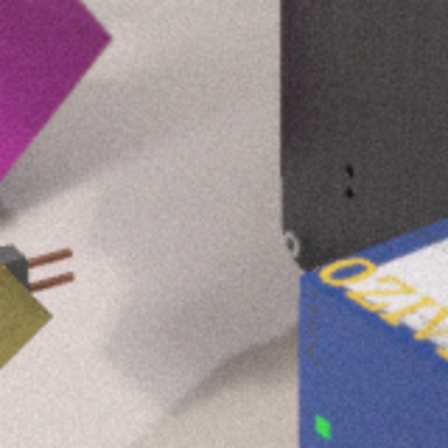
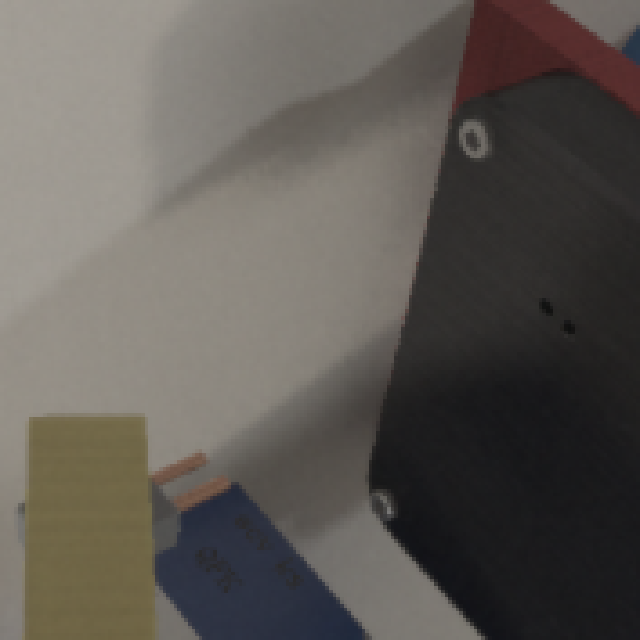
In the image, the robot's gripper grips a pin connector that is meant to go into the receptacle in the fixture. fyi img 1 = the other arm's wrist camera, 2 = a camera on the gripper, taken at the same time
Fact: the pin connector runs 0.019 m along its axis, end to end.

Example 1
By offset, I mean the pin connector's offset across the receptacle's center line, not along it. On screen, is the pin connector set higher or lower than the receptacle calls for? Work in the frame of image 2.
higher
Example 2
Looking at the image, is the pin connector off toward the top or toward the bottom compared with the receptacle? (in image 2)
It's off toward the top of the image.
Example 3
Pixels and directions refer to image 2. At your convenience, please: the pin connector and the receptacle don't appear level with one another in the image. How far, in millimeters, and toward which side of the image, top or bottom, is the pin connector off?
Toward the top, 1 mm
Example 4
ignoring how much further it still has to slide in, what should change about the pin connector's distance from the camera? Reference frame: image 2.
make it farther
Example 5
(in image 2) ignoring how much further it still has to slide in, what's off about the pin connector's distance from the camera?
it's too close
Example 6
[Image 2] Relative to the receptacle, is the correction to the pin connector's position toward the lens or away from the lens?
Away from the lens
